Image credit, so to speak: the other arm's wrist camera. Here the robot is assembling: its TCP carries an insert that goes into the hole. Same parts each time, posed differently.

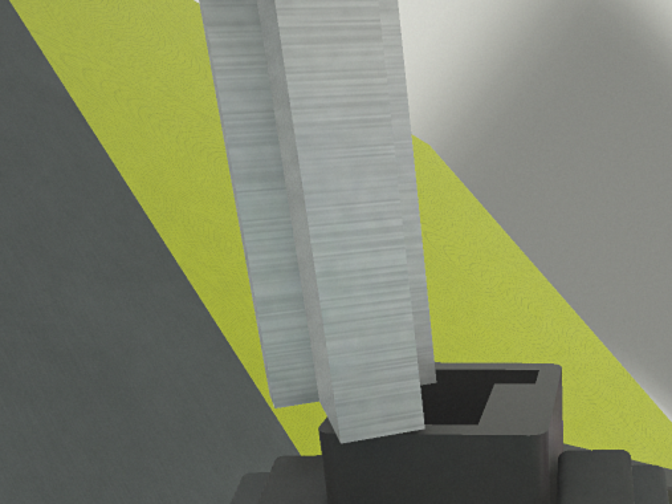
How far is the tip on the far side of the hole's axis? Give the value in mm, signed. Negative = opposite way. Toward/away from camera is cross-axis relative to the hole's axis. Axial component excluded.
-2.9
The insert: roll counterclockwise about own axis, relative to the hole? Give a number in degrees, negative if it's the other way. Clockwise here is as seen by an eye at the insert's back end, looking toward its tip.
26

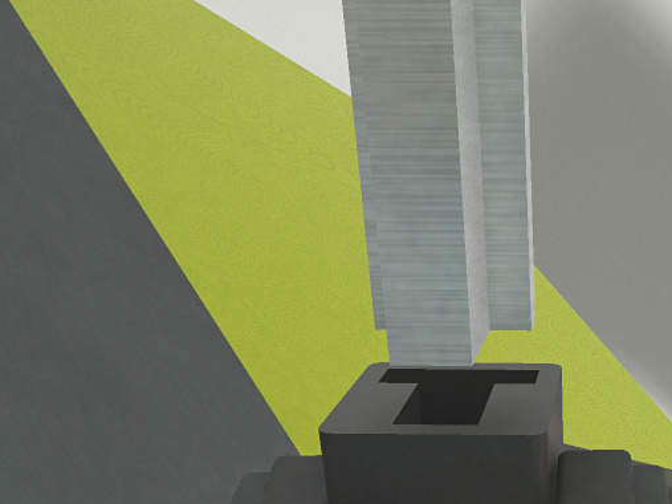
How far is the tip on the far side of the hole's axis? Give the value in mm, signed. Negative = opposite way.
0.0
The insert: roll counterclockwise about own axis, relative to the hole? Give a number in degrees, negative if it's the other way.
0

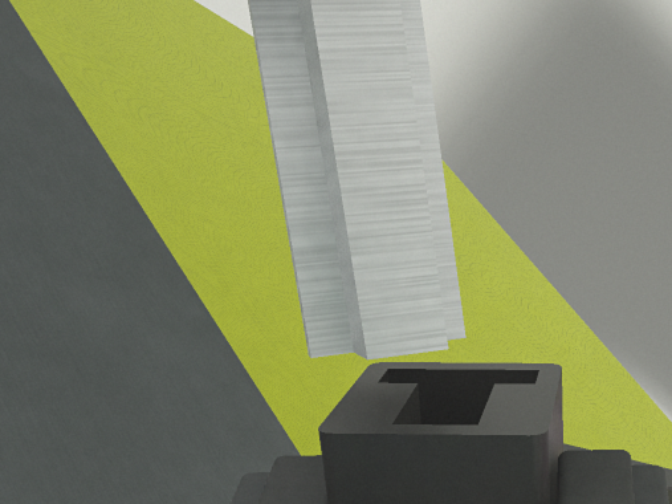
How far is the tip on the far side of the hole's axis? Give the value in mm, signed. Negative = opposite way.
2.5
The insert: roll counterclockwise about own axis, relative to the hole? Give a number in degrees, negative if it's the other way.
23

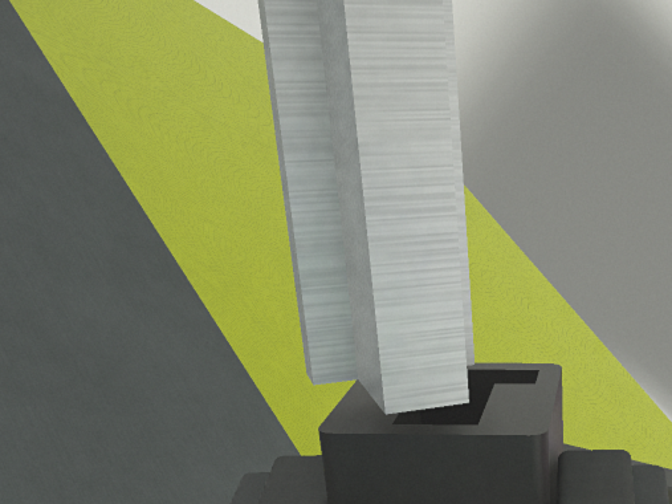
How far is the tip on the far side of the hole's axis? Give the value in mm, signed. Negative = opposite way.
-4.0
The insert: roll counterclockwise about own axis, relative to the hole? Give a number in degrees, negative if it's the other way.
26

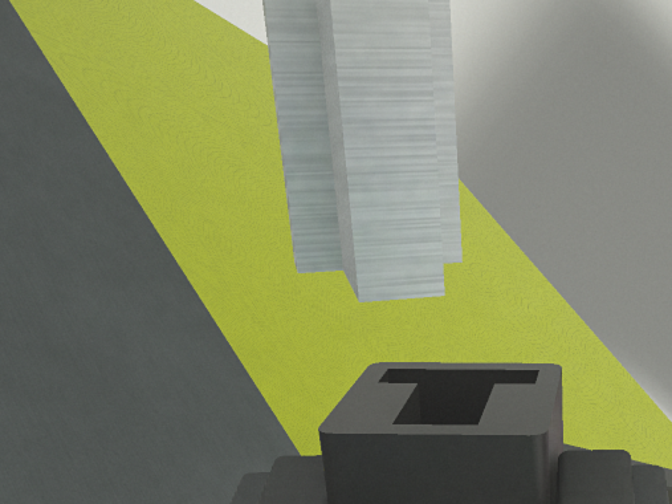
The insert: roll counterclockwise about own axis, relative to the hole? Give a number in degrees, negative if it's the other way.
22

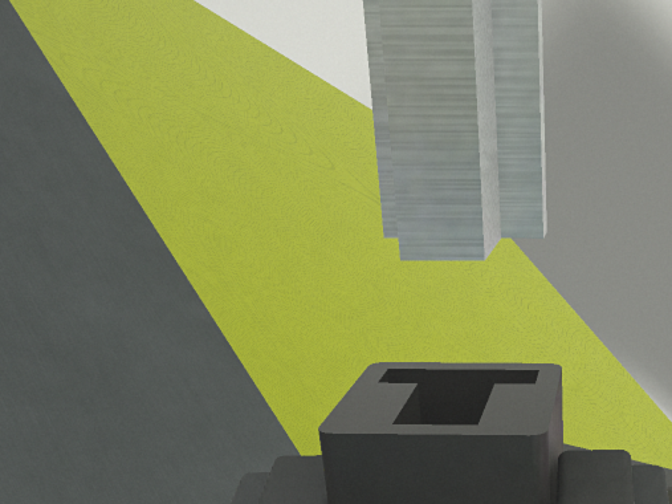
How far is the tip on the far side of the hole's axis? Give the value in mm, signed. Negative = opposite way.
1.7
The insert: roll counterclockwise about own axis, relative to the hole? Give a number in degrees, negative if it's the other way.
0

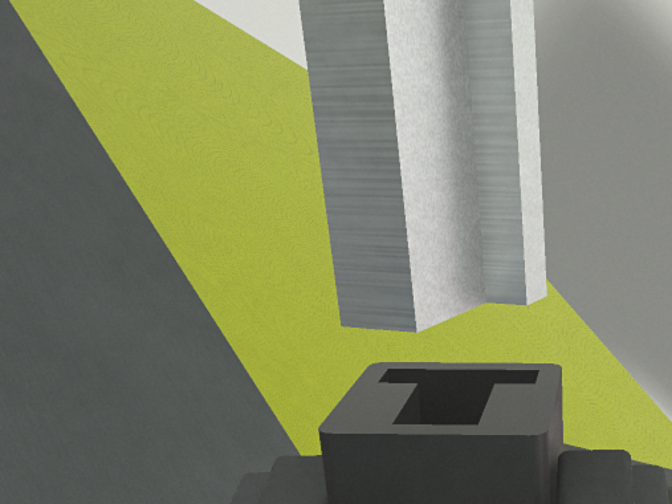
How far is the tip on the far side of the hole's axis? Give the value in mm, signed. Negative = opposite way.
-5.9
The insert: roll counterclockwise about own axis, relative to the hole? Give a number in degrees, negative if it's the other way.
-21

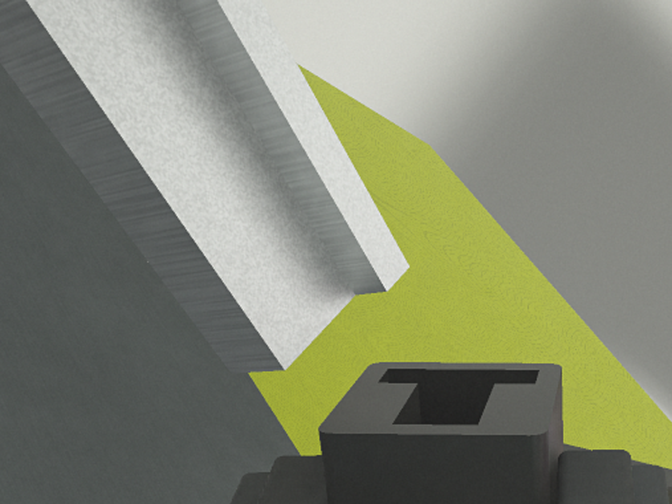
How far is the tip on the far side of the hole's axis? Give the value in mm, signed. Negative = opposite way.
3.7
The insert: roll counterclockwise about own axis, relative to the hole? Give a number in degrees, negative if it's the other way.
-26
